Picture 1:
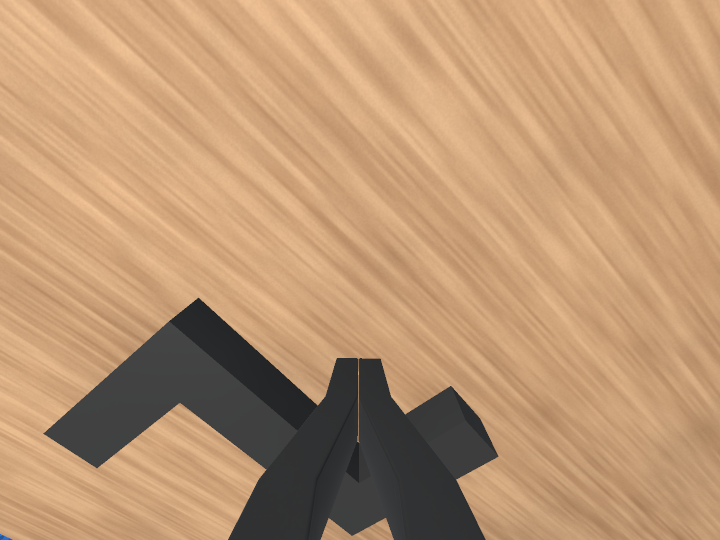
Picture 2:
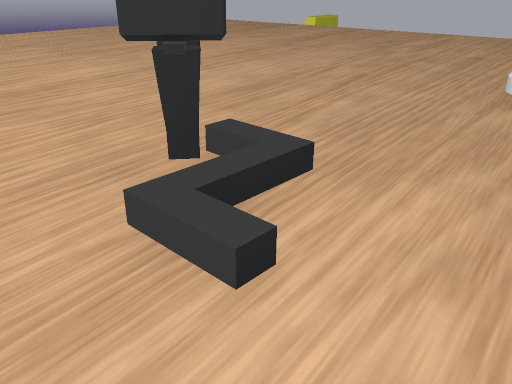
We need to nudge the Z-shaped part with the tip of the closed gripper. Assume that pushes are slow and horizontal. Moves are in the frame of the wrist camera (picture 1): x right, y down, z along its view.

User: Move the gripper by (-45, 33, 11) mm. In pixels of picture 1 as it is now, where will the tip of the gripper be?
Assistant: (251, 447)

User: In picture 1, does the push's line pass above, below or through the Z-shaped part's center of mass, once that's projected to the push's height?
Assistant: Through it

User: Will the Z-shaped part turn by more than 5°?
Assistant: No

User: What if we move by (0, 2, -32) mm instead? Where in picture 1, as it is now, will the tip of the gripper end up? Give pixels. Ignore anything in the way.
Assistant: (358, 429)

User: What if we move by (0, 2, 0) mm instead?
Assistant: (358, 385)

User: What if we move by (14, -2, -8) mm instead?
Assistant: (397, 380)
